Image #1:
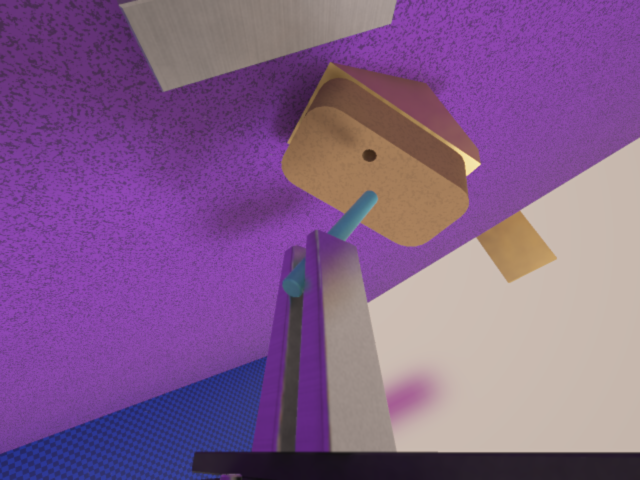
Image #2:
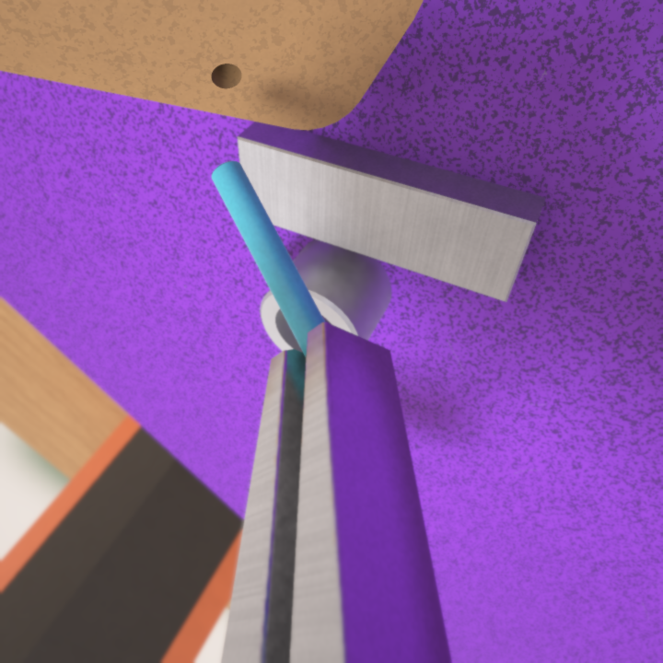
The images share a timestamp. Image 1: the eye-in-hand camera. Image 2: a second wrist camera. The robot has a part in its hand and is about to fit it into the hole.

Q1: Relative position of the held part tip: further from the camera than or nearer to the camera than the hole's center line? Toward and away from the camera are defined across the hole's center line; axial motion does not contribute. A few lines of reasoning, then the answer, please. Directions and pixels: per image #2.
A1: Image #2: tip at [225, 169], hole at [226, 76]
Image #1: tip at [370, 197], hole at [369, 155]
Let g be the gap along the axis, d the offset away from image #2's camera, and s the offset to the right in image #2
s ≈ -4.2 mm
In image #2 it looks 16.0 mm out along the axis: 0.68 g + 0.74 d + 0.02 s = 16.0
In image #1 it looks 15.5 mm out along the axis: 0.54 g - 0.84 d + 0.07 s = 15.5
Solving: g = 26.0 mm, d = -2.1 mm
Answer: nearer
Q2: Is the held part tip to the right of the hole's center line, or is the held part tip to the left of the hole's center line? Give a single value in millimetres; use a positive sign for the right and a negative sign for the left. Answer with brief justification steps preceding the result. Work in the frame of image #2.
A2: Tip at [225, 169], hole at [226, 76]
Gap along the axis ≈ 26.0 mm
Pushed straight in, it lands at [205, 71]
Its miss has a component of 19.6 px to the left
Scale that way ≈ 4.73 px/mm
Offset = 19.6 / 4.73 = 4.1 mm
Answer: -4.1
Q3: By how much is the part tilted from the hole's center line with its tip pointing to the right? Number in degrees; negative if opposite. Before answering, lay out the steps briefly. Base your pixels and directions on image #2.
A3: Tip at [225, 169]
30 mm back along its center line: [296, 303]
If it were straight, that would be at [253, 306]
The difference has a component of 43.3 px to the right
At about 5.55 px/mm, that's 43.3 / 5.55 = 7.8 mm
Its rear end leans asin(7.8 / 30) = 15° that way, so its tip points to the left
Answer: -15
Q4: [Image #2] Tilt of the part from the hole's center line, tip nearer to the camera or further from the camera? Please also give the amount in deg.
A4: nearer, 11°
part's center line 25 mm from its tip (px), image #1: [344, 226]
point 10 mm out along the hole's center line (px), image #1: [366, 168]
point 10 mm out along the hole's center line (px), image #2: [234, 111]
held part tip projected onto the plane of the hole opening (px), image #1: [378, 161]
